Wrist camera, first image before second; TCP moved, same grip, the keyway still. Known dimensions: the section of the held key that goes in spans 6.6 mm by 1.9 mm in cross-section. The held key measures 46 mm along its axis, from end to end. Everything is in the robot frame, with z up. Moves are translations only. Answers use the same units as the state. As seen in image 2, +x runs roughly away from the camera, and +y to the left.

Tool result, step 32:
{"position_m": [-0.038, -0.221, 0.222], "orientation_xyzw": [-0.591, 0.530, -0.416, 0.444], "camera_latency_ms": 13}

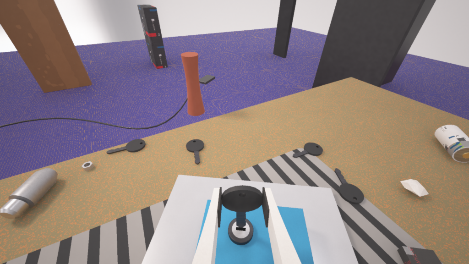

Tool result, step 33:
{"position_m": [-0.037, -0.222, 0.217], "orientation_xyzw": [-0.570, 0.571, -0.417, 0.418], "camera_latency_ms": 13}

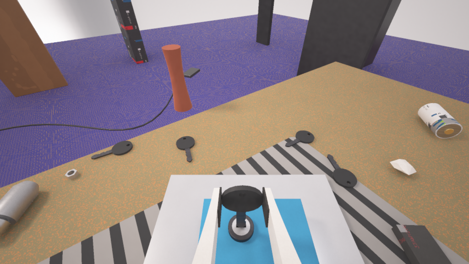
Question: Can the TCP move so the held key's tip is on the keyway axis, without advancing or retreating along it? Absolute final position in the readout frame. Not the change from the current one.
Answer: [-0.037, -0.222, 0.217]
